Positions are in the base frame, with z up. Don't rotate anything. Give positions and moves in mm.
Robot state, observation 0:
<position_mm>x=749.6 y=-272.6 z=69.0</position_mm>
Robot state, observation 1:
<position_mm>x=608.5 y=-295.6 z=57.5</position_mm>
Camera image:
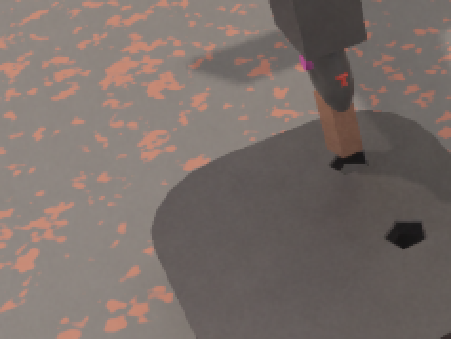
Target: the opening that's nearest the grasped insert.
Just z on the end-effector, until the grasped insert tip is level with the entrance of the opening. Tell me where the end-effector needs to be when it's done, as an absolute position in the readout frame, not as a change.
x=608.5 y=-295.6 z=53.8
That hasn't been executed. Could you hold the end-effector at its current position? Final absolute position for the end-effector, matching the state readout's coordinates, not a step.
x=608.5 y=-295.6 z=57.5
